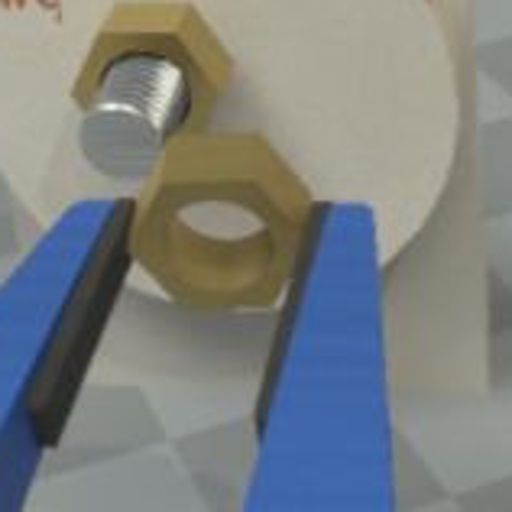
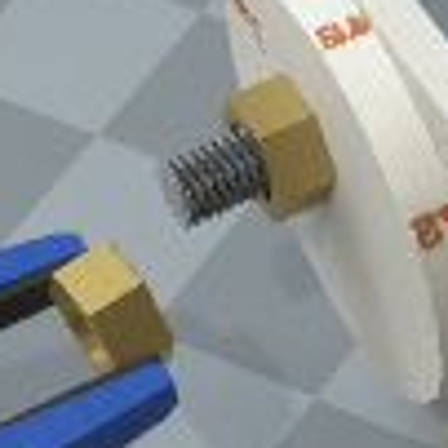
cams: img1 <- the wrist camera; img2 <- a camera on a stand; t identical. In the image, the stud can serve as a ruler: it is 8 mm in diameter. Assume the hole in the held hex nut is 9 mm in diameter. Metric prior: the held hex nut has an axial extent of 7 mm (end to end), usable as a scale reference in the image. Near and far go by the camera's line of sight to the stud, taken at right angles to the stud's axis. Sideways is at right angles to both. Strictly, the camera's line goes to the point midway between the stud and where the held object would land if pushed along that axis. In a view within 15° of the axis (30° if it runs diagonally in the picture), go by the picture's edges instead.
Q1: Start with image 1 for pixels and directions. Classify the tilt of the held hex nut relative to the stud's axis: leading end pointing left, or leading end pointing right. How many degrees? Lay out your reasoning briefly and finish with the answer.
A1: Leading end at (224, 195)
10 mm back along its center line: (214, 272)
If it were straight, that would be at (198, 263)
The difference has a component of 17.8 px right
At about 12.87 px/mm, that's 17.8 / 12.87 = 1.4 mm
Its back end leans asin(1.4 / 10) = 8° that way, so its leading end points left
Answer: Left, 8°

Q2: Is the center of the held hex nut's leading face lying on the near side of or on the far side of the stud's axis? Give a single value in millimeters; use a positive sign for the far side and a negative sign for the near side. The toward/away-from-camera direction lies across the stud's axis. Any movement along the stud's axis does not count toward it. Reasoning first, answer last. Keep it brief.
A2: Image 1: leading end at (224, 195), stud at (119, 144)
Image 2: leading end at (140, 299), stud at (171, 196)
Let g be the gap along the axis, d the offset away from image 1's camera, and s the offset to the right in image 1
s ≈ 10.0 mm
In image 1 it looks -0.2 mm out along the axis: 0.56 g + 0.83 d - 0.05 s = -0.2
In image 2 it looks 7.1 mm out along the axis: 0.98 g + 0.19 d - 0.05 s = 7.1
Solving: g = 8.8 mm, d = -5.6 mm
Answer: -5.6

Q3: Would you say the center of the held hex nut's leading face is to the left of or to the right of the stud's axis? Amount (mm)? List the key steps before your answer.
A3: Leading end at (224, 195), stud at (119, 144)
Gap along the axis ≈ 8.9 mm
Pushed straight on, it lands at (244, 142)
Its miss has a component of 113.8 px right
Scale that way ≈ 11.4 px/mm
Offset = 113.8 / 11.4 = 10.0 mm
Answer: Right, 10.0 mm

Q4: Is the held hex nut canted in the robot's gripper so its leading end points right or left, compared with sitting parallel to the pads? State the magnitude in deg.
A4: Left, 6°
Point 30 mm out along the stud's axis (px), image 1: (19, 345)
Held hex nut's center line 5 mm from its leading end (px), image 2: (99, 325)
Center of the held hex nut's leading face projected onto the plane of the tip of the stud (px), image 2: (218, 263)

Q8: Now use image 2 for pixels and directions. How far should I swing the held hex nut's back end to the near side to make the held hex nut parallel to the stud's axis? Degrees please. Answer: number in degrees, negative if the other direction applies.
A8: 0
